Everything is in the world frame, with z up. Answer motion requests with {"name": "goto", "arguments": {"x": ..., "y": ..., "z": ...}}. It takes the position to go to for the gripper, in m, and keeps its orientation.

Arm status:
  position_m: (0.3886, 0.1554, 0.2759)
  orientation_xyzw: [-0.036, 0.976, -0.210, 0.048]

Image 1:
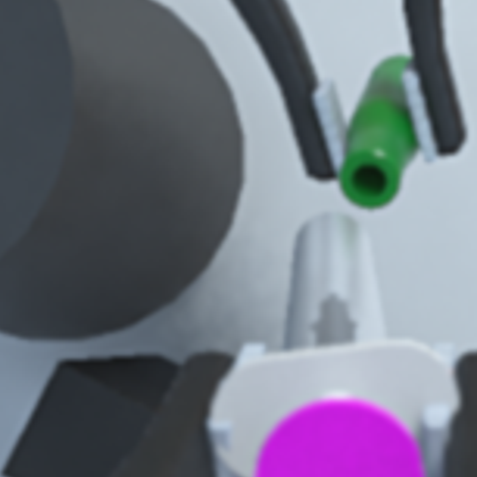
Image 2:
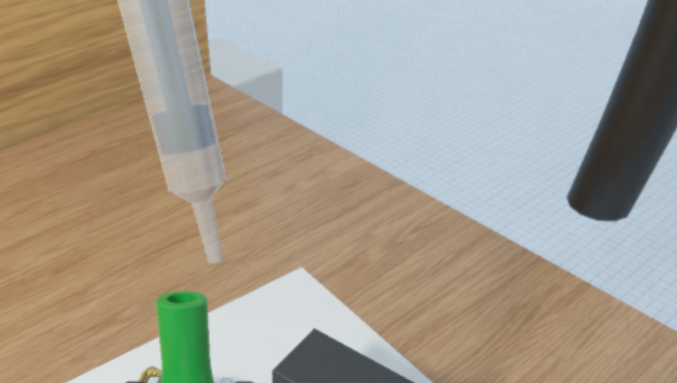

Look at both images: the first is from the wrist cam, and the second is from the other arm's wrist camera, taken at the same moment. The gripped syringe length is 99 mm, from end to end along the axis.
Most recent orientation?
[-0.036, 0.976, -0.210, 0.048]
